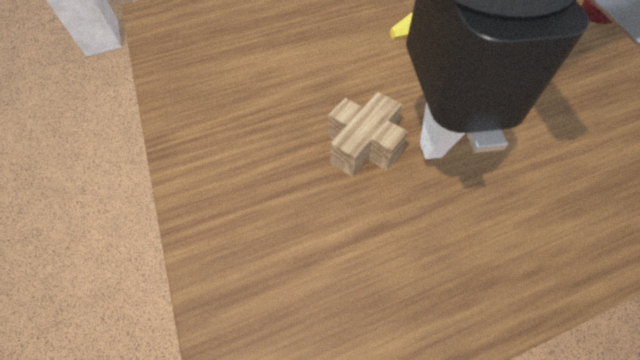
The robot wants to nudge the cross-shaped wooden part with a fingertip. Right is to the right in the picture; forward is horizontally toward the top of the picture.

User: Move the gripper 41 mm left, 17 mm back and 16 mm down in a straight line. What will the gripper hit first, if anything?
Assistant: The cross-shaped wooden part
